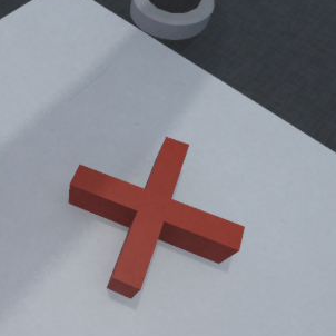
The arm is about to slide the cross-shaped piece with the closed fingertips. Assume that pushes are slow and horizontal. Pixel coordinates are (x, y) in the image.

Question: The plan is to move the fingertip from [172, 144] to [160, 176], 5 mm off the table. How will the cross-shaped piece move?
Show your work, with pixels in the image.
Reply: In the image, it goes mostly down.
The center of mass is at [149, 214]. Projected to the push's height, it's at [145, 220].
The push's line passes through the center of mass.
Pushing down, through the center of mass, slides it with almost no turn.
Answer: It slides along with almost no turn.
